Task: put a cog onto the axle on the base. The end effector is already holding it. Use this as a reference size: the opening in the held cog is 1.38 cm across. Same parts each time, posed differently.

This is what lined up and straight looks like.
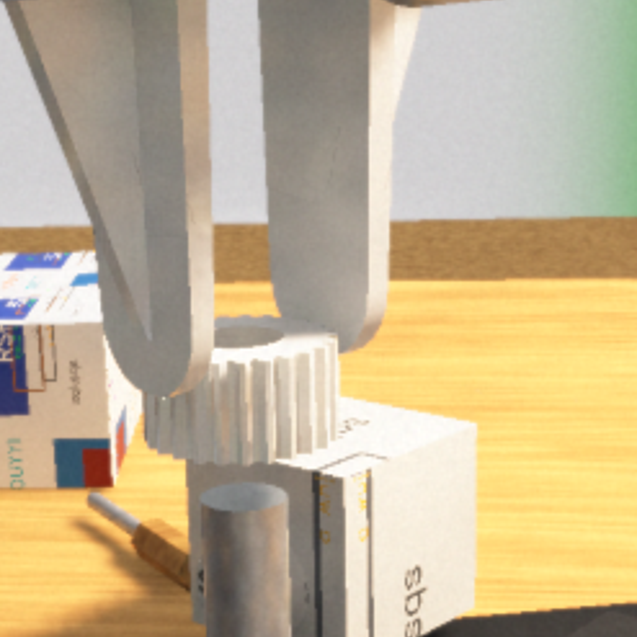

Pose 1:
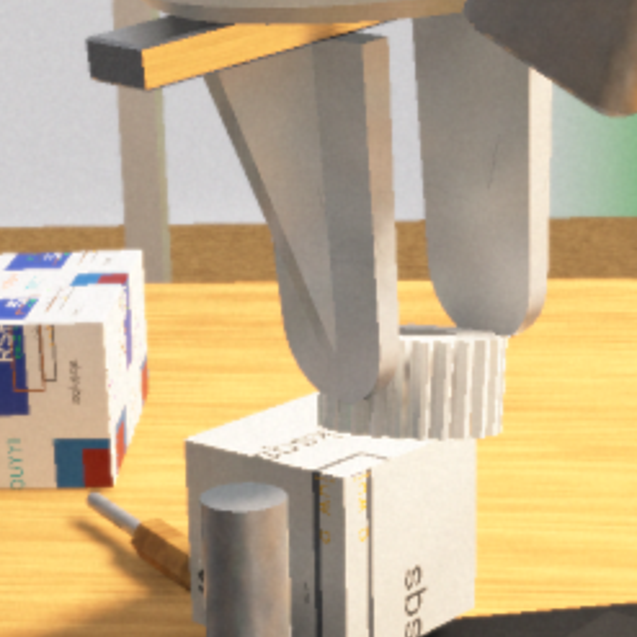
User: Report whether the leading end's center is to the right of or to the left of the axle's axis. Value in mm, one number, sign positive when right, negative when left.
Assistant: 26
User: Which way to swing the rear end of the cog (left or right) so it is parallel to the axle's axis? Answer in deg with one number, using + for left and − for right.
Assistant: 3
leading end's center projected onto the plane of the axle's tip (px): (408, 452)

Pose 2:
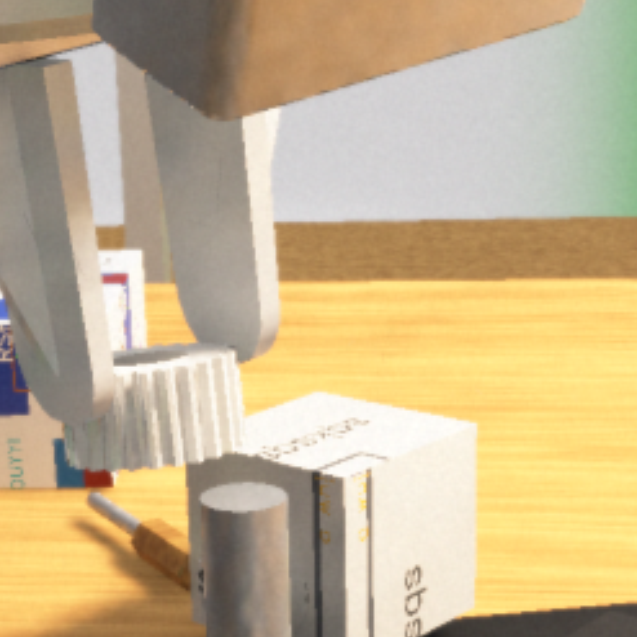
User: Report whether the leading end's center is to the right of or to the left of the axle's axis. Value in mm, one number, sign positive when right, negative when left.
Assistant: -13
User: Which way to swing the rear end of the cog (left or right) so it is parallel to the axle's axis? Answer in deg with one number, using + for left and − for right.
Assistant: -4
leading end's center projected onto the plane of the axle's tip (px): (157, 464)

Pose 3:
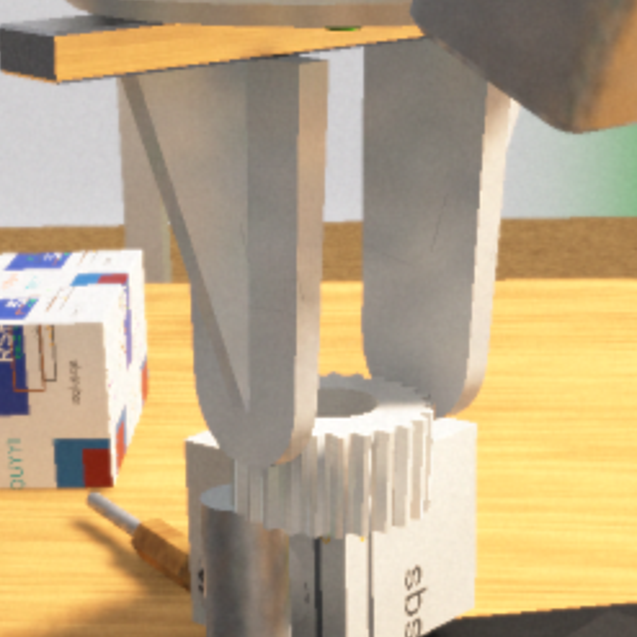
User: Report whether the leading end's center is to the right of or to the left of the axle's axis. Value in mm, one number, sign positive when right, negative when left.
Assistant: 13
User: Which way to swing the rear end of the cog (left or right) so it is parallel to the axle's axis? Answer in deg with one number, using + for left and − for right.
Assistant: 2
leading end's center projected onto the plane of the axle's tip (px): (329, 509)

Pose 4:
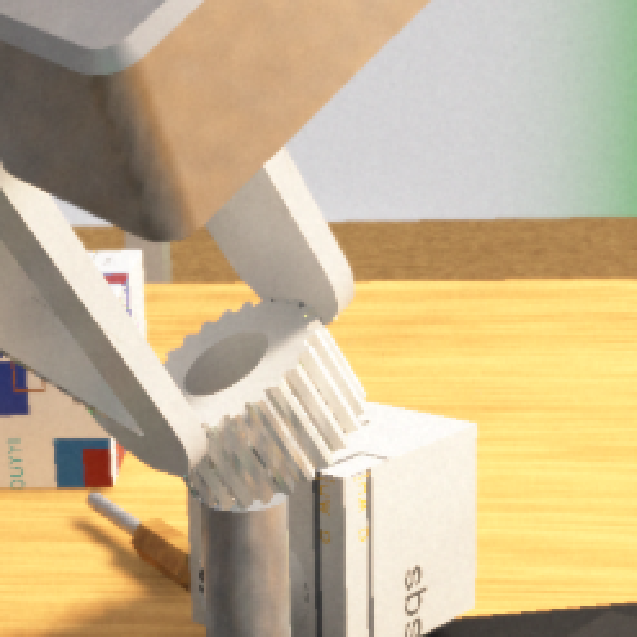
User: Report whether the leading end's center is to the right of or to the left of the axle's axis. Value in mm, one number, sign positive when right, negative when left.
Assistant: 5
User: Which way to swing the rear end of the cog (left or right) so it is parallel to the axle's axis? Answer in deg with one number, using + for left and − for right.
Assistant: -27
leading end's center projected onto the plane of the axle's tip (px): (278, 509)

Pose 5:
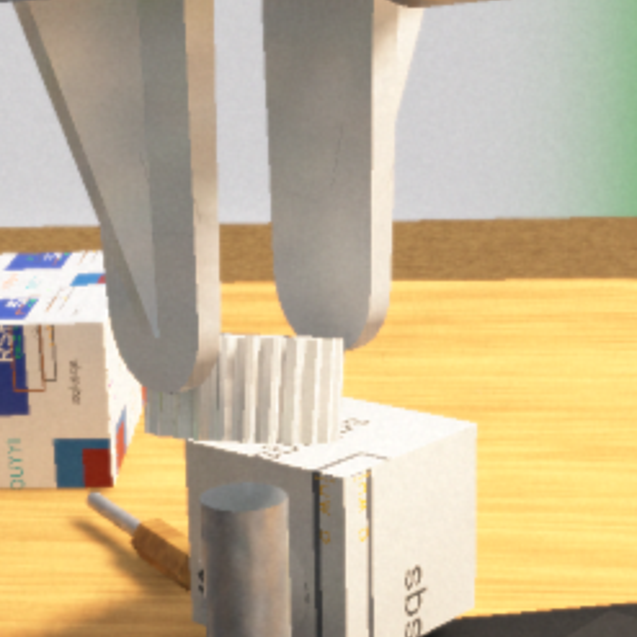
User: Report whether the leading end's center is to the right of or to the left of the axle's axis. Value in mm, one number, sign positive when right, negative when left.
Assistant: 0
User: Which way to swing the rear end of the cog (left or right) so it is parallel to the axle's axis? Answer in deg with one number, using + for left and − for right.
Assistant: 5
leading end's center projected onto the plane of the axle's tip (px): (243, 496)

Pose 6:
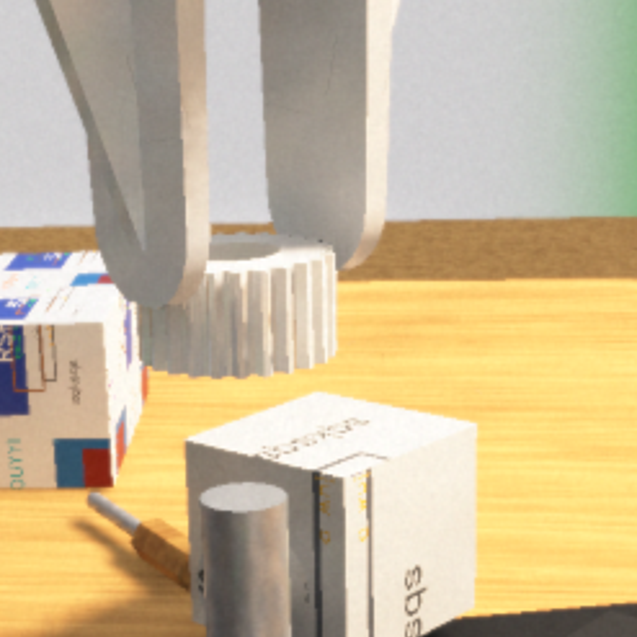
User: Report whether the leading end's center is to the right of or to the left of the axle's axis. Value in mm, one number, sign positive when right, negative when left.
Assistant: 0
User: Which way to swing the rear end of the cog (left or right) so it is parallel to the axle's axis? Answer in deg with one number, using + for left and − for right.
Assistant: 0
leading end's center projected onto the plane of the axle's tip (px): (242, 497)

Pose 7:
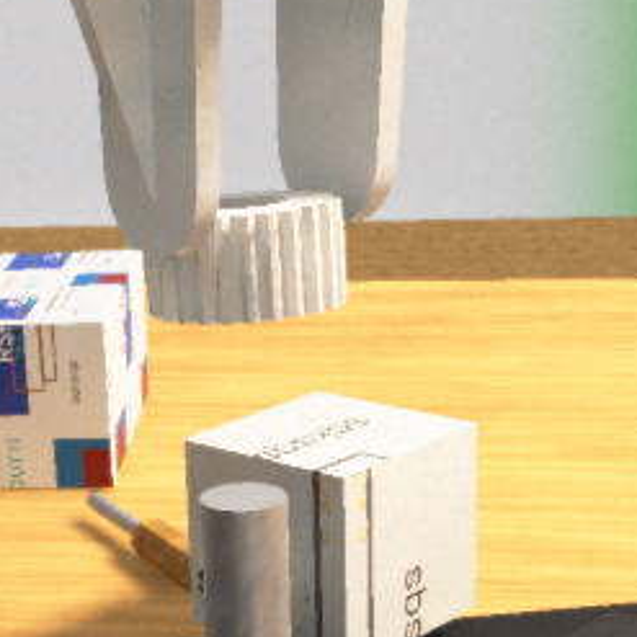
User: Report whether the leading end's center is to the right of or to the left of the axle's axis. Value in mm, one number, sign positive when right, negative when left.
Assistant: 2
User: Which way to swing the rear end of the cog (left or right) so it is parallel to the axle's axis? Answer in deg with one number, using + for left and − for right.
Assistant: -2
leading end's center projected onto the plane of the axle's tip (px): (253, 491)
